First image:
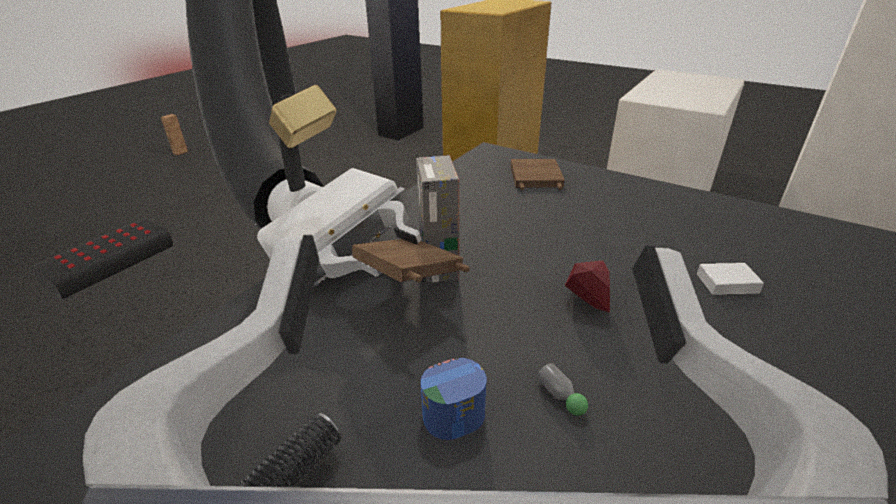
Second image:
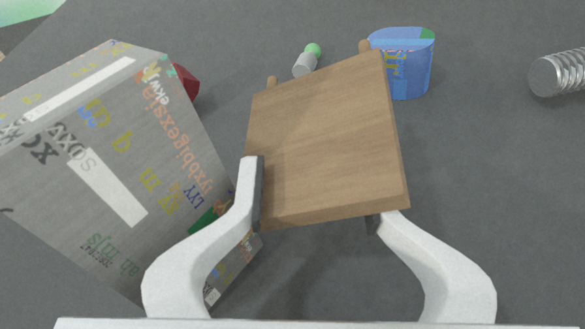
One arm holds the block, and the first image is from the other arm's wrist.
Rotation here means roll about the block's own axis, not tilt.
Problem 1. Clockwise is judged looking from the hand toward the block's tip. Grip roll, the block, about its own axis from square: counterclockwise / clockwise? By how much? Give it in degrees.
counterclockwise, 30 degrees
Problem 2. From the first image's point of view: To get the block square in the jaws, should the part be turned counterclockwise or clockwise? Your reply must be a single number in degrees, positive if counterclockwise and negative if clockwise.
30
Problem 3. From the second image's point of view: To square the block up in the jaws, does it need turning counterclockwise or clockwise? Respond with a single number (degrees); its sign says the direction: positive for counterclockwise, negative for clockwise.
-30
